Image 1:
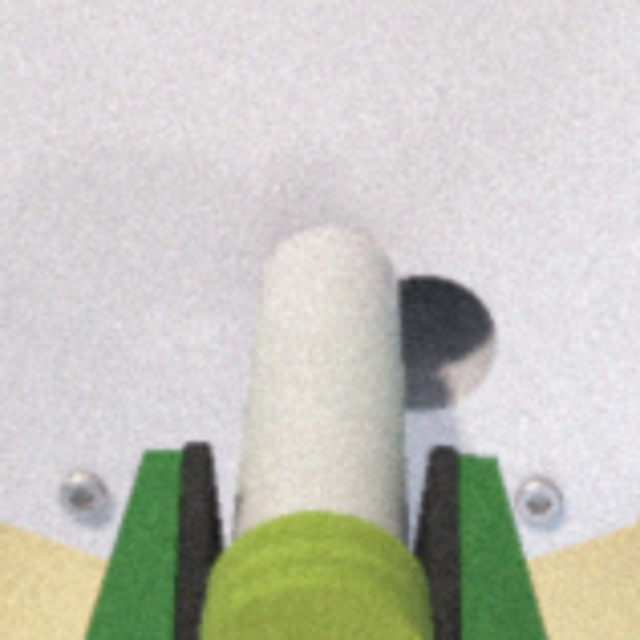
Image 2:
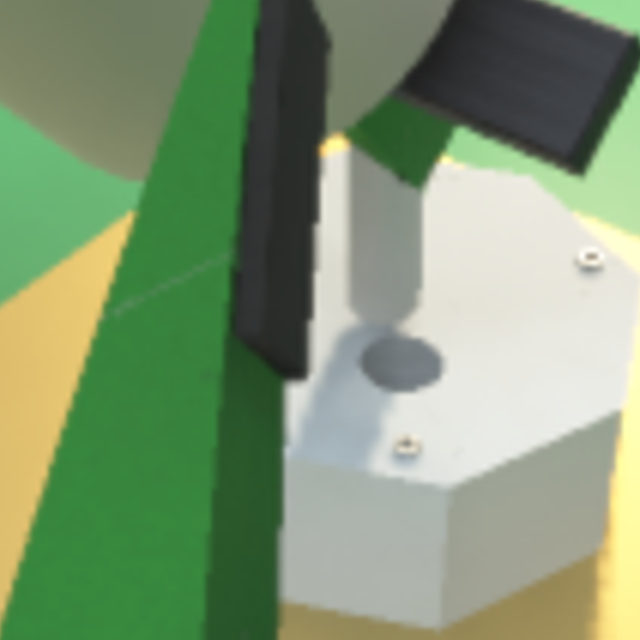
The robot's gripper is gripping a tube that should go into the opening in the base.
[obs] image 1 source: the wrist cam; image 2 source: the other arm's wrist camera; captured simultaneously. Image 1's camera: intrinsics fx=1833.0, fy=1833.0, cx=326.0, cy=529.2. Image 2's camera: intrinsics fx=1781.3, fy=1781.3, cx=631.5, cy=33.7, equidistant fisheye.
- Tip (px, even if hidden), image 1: (329, 287)
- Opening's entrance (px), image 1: (422, 344)
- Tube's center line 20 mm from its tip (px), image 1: (325, 402)
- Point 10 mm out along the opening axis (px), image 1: (427, 395)
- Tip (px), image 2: (383, 302)
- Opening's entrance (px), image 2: (401, 363)
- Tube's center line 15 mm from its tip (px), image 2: (384, 226)
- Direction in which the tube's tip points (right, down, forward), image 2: [-0.10, 0.84, 0.53]
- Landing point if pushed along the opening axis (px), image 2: (382, 319)
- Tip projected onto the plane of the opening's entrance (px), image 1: (329, 272)
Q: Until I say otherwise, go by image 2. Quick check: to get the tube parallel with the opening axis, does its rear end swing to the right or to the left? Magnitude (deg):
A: Right, 1.6 degrees
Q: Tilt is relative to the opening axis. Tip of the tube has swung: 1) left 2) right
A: 2
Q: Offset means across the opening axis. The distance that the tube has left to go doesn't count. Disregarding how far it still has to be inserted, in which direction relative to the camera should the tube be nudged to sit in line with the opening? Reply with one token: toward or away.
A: toward
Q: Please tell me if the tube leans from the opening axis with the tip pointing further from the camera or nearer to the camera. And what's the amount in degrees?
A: Further, 1.4 degrees
